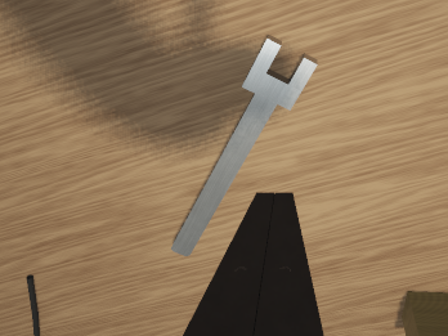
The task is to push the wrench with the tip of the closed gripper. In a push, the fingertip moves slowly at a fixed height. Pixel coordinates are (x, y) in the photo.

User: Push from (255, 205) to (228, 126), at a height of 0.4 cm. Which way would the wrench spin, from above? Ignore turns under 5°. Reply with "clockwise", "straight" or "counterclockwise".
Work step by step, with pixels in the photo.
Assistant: In the photo, it goes mostly up.
The center of mass is at (235, 152).
The push's line passes through the center of mass.
Pushing up, through the center of mass, slides it with almost no turn.
Answer: straight
